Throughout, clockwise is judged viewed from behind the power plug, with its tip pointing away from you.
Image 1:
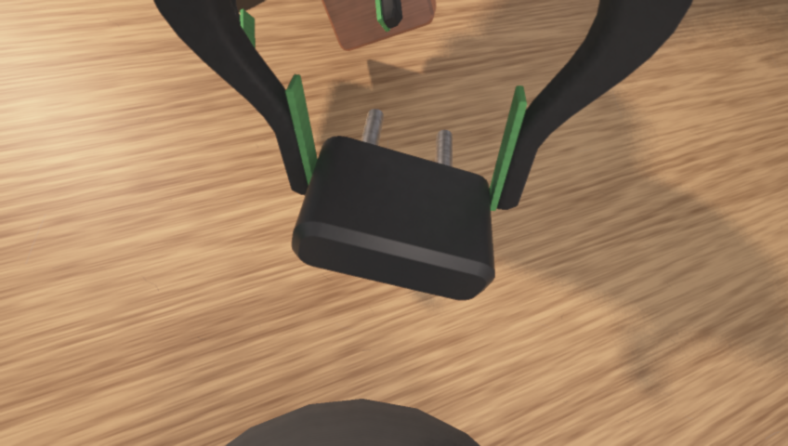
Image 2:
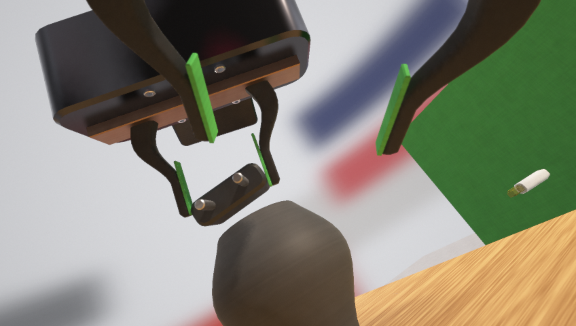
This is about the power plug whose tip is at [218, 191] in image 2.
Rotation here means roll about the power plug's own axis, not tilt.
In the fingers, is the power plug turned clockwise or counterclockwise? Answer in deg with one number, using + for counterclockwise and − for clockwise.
-16
